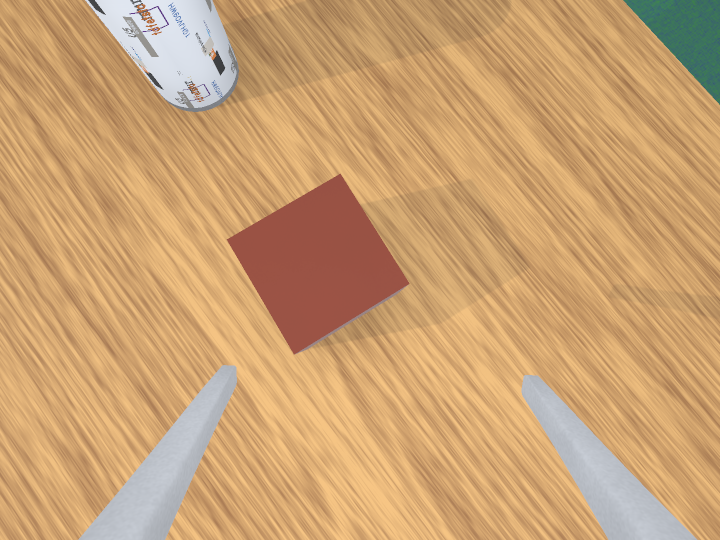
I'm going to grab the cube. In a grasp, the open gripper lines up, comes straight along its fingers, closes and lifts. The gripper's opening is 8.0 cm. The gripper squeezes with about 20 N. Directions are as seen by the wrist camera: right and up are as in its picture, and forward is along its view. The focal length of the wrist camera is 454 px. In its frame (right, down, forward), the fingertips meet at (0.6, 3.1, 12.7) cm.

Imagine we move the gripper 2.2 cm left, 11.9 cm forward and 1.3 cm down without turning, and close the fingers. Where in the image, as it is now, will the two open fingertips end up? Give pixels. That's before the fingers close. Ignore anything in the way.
(256, 347) and (404, 351)

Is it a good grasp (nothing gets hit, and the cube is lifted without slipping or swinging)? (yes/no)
no

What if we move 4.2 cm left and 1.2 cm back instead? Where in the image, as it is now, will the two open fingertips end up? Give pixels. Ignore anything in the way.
(55, 385) and (372, 395)

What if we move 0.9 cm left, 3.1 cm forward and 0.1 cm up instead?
(233, 352) and (464, 360)

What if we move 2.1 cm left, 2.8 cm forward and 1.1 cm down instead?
(196, 387) and (430, 395)

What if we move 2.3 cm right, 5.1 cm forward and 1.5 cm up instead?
(330, 306) and (533, 313)

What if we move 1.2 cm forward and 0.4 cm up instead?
(247, 350) and (508, 359)

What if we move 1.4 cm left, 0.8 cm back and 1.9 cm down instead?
(174, 453) and (480, 462)

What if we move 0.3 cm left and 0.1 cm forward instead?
(228, 373) and (511, 382)
